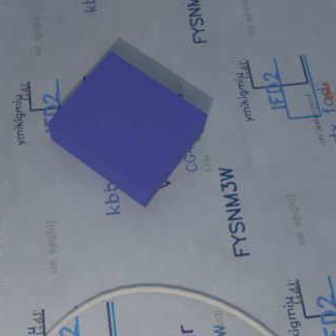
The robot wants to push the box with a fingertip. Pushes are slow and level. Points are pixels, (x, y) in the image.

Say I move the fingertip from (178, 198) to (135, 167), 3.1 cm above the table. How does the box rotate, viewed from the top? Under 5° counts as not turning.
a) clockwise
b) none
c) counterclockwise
a
